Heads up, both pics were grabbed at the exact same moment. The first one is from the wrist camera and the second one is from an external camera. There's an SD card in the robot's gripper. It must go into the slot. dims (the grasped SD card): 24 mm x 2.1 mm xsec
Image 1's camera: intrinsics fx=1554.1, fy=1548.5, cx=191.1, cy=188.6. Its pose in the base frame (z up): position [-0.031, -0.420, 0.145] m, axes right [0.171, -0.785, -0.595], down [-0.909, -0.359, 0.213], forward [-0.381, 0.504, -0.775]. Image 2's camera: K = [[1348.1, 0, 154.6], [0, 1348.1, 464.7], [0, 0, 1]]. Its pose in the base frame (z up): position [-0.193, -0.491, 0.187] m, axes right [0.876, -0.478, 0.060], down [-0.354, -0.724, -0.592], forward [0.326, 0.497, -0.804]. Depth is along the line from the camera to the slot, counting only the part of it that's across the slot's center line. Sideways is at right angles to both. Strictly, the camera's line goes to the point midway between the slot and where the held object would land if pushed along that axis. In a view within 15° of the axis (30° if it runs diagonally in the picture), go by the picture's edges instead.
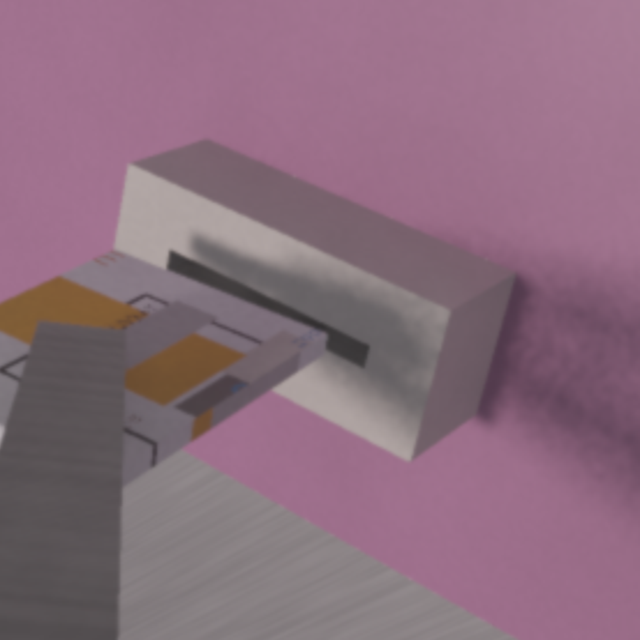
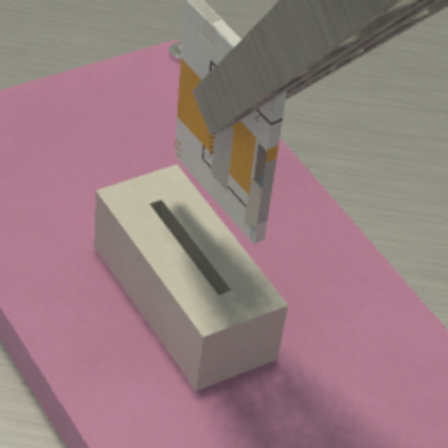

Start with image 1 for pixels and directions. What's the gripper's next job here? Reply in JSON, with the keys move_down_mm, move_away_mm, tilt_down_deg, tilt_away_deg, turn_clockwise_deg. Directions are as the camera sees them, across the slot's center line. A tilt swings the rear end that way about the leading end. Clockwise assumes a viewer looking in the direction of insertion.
{"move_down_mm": 2.5, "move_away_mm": 3.5, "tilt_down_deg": -3, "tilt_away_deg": -1, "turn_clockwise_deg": 4}

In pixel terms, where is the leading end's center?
(216,299)

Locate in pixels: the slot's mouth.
(263,306)

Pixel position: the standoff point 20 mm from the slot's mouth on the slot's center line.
(138,367)

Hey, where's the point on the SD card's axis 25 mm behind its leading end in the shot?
(40,396)

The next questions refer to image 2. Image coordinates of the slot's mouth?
(189,246)

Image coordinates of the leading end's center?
(218,196)

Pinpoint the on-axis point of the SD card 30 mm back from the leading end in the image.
(233,50)

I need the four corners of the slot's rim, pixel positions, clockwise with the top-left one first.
(149,203), (161,199), (231,290), (218,295)

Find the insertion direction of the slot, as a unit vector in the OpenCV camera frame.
[-0.06, 0.59, 0.80]

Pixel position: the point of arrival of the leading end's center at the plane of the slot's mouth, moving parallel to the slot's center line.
(212,241)

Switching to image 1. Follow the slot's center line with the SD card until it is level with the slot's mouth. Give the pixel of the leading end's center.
(277,271)
